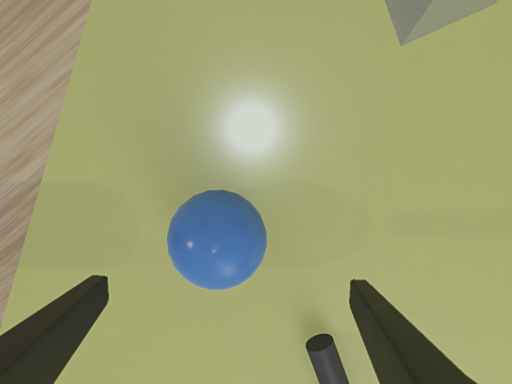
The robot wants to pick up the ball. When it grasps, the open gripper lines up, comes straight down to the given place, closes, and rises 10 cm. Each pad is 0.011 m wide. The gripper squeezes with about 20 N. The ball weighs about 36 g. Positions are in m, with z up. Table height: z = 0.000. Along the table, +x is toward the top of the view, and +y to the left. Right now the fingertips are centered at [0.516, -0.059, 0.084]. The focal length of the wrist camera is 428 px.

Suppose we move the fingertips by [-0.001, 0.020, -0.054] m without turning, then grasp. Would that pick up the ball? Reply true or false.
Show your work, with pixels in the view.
Open fingertips: [104, 242] and [283, 245]
Their height above the table: 0.030 m
Way in: clear.
The fingers overlap it by 0.018 m from their tips.
Width at the pads: 0.046 m
Once gripped, the pads press on it about 10° from head-on.
Weight: about 36 g
Center of mass: [217, 239], 0.001 m horizontally from the middle of where it's gripped
The pads can hold that.
Answer: true

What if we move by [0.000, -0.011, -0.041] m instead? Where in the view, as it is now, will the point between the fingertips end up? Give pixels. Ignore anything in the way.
[261, 250]

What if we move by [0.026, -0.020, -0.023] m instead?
[282, 202]

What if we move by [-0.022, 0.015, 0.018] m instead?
[179, 377]

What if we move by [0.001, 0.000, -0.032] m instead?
[234, 255]

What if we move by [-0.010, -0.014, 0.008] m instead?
[269, 326]
